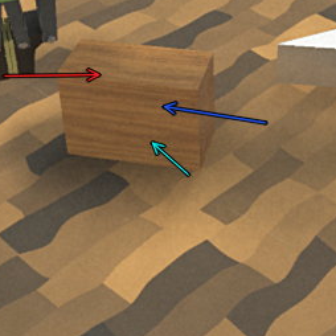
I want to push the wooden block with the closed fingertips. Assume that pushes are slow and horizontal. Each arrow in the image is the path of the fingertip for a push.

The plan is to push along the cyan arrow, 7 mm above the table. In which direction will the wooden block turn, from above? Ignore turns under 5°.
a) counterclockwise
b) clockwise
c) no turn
a
